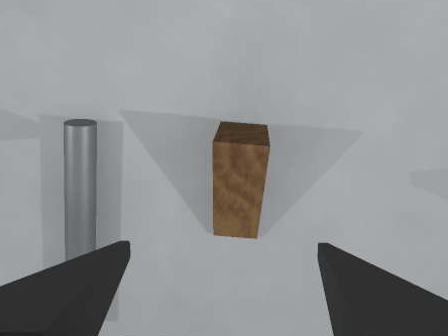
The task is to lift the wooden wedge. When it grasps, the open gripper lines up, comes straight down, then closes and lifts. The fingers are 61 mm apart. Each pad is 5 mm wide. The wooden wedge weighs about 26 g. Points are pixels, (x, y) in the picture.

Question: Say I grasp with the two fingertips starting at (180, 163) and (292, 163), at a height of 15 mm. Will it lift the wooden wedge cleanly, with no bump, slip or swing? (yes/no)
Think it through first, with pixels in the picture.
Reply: Way in: clear.
The fingers overlap it by 19 mm from their tips.
Width at the pads: 27 mm
Once gripped, the pads press on it head-on.
Weight: about 26 g
Center of mass: (239, 173), 6 mm horizontally from the middle of where it's gripped
The pads can hold that.
Answer: yes
